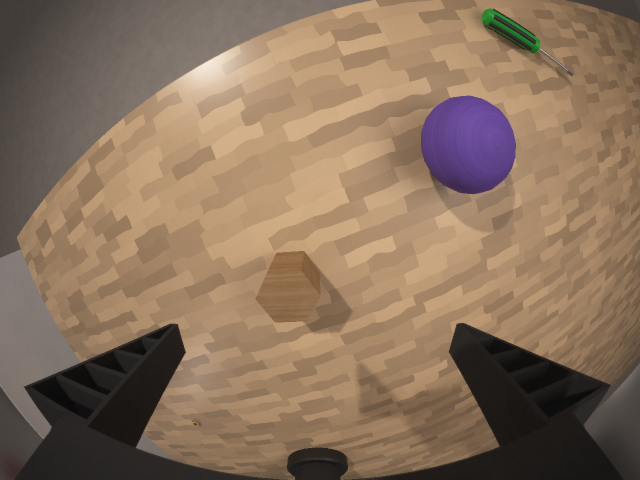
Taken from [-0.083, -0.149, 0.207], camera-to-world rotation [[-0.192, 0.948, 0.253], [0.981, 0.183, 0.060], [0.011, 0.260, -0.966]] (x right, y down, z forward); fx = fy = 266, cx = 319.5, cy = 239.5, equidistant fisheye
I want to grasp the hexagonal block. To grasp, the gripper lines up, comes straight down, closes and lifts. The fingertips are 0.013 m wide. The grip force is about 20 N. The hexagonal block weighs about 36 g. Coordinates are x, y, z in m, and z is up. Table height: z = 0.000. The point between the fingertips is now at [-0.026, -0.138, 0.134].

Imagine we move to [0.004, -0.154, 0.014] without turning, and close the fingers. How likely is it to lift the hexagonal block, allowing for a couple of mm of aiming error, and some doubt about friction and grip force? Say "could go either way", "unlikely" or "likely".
likely

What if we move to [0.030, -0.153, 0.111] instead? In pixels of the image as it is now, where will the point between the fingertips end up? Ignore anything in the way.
[268, 396]

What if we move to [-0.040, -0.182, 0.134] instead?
[194, 287]
